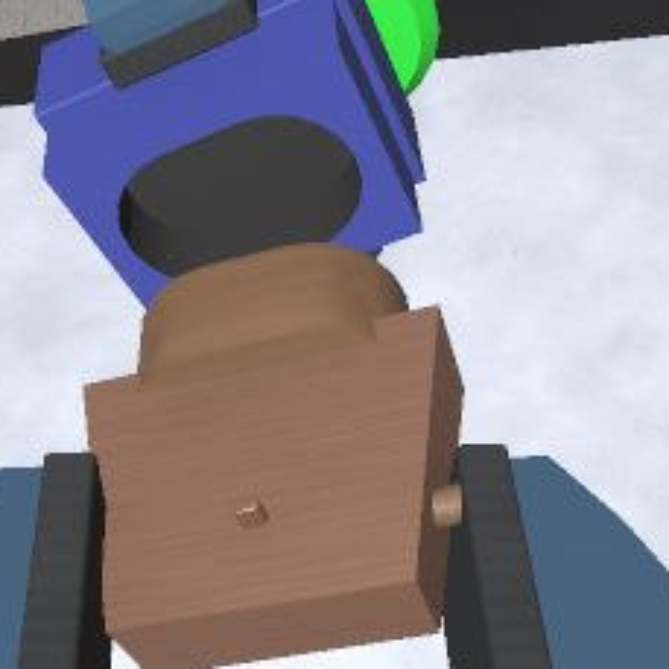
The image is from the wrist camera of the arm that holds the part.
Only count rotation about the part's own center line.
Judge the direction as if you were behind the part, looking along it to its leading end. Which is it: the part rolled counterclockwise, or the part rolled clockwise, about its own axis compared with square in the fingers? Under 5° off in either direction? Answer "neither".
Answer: Counterclockwise
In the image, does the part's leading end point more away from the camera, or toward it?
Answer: Away
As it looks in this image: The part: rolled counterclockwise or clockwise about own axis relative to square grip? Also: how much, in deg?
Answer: Counterclockwise, 19°
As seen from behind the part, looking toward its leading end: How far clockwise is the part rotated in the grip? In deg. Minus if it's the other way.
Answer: -19
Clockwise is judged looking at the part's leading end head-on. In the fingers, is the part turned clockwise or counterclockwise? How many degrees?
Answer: Clockwise, 19°
